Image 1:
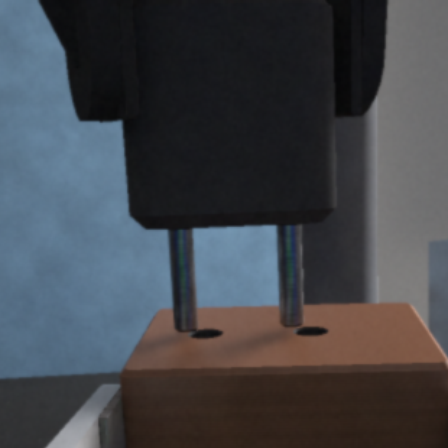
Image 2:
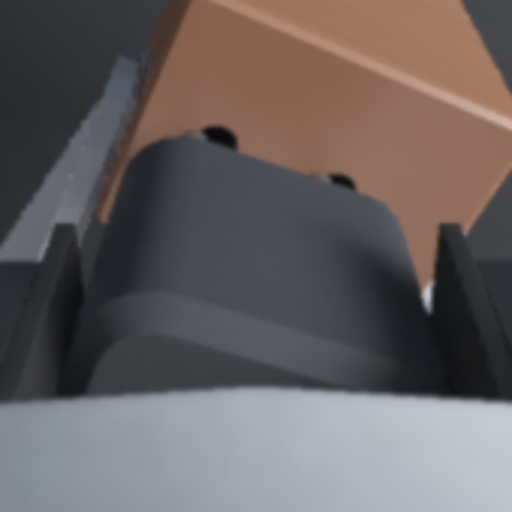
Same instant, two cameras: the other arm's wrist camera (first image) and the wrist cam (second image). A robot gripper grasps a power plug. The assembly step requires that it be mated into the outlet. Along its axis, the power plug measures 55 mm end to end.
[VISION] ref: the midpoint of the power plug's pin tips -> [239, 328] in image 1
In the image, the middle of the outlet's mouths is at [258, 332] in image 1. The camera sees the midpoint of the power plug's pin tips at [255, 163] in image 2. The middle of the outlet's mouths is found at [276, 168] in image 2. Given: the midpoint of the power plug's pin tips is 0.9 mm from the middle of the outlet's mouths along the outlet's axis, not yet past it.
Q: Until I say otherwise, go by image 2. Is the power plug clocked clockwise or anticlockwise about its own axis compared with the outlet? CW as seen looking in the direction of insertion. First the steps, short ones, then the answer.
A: Across its tip, its midline runs from [178, 137] to [329, 188]
Matched to the outlet, that would run from [180, 133] to [327, 192]
So it's rolled about 3° anticlockwise
So: anticlockwise
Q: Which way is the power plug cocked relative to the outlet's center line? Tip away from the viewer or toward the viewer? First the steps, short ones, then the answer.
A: Tip at [255, 163]
30 mm back along its center line: [256, 279]
If it were straight, that would be at [250, 296]
The difference has a component of 16.9 px toward the viewer
At about 7.0 px/mm, that's 16.9 / 7.0 = 2.4 mm
Its back end leans asin(2.4 / 30) = 5° that way, so its tip points away from the viewer
So: away
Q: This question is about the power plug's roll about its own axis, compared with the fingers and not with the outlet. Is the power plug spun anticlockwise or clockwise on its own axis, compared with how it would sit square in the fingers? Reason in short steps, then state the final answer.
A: Across its tip, its midline runs from [178, 137] to [329, 188]
Square in the fingers, that would run from [174, 163] to [336, 163]
So it's rolled about 21° clockwise
So: clockwise
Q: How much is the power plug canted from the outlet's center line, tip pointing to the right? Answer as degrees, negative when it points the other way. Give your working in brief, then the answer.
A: Tip at [255, 163]
30 mm back along its center line: [256, 279]
If it were straight, that would be at [250, 296]
The difference has a component of 5.9 px to the right
At about 8.86 px/mm, that's 5.9 / 8.86 = 0.7 mm
Its back end leans asin(0.7 / 30) = 1° that way, so its tip points to the left
So: -1
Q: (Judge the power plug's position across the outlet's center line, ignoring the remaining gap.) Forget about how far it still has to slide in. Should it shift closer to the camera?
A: No
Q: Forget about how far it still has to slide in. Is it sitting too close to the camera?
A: Yes
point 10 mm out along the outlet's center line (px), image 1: [256, 278]
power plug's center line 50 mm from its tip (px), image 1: [224, 33]
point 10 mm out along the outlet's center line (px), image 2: [276, 206]
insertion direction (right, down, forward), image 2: [0.01, -0.51, 0.86]
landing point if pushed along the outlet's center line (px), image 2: [255, 160]
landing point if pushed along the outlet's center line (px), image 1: [239, 333]
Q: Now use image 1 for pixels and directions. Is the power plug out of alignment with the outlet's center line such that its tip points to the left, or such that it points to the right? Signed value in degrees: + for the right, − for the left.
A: 0
